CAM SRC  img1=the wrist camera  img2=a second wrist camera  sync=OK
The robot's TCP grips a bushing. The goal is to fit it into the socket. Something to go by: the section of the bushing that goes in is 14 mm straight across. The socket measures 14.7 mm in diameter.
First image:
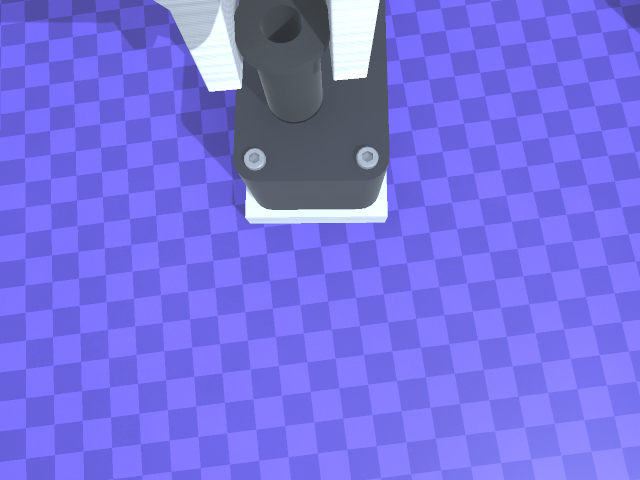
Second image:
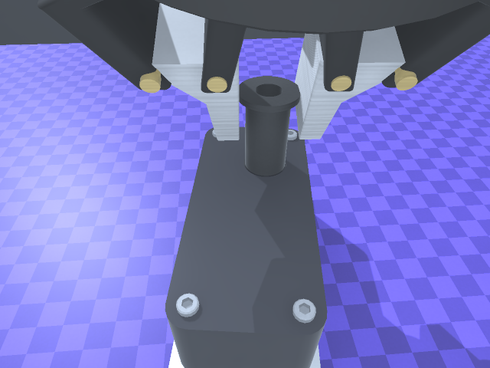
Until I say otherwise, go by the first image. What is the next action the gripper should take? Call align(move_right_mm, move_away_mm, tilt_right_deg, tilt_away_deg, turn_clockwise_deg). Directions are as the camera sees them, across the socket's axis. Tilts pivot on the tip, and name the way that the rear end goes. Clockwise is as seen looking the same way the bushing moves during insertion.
align(0.0, 0.0, 0, 0, 0)
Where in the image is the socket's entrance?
[294, 96]
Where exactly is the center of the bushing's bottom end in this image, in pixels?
[294, 95]
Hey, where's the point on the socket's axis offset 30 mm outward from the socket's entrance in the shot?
[280, 16]
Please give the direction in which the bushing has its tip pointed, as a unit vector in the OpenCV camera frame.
[0.04, 0.18, 0.98]
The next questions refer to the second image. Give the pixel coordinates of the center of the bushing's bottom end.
[264, 162]
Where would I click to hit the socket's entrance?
[265, 163]
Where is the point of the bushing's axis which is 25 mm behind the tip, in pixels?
[268, 98]
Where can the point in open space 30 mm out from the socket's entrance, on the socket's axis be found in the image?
[269, 83]
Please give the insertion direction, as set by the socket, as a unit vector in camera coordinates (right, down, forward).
[0.00, 0.74, 0.68]
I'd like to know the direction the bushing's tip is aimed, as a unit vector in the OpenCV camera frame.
[0.00, 0.74, 0.67]
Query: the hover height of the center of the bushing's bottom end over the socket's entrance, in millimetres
0.2 mm
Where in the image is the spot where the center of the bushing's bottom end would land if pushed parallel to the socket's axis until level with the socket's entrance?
[264, 163]
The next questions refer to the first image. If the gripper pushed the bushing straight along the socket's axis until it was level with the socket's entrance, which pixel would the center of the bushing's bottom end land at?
[294, 96]
